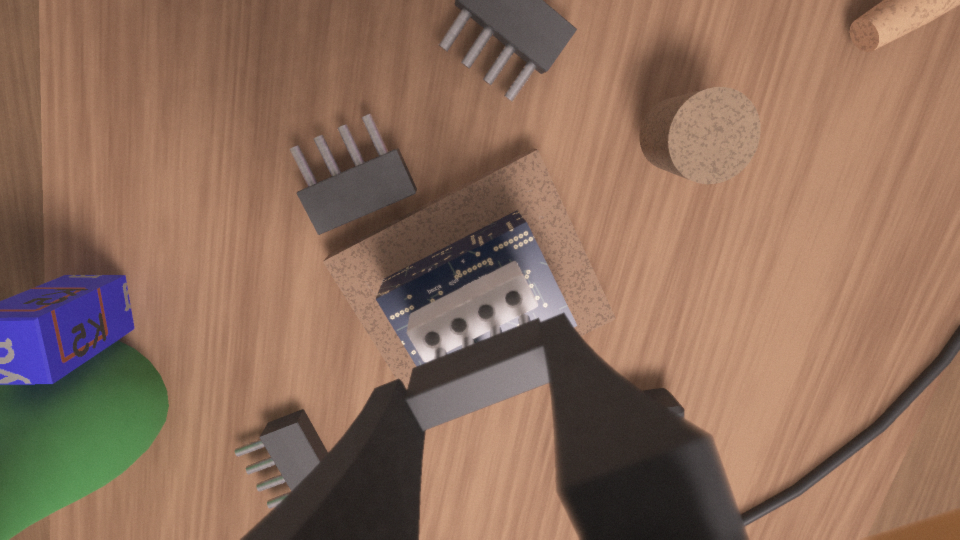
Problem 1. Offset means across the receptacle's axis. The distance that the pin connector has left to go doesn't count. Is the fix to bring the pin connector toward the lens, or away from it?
Toward the lens, 4.8 mm.
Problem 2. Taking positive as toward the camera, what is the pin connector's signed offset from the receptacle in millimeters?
-4.8 mm
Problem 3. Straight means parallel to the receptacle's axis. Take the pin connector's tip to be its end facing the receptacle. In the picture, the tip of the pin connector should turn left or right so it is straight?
left
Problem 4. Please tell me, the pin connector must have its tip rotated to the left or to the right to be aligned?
To the left.
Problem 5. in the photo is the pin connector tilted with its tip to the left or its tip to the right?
right
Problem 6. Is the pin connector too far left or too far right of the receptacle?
right
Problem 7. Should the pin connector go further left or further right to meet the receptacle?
left
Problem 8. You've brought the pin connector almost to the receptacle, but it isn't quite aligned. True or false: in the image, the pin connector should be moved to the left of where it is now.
True
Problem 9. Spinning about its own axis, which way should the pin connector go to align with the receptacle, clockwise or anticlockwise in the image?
It should go anticlockwise.
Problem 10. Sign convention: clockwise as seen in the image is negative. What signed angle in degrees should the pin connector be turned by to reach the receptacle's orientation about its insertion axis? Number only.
3
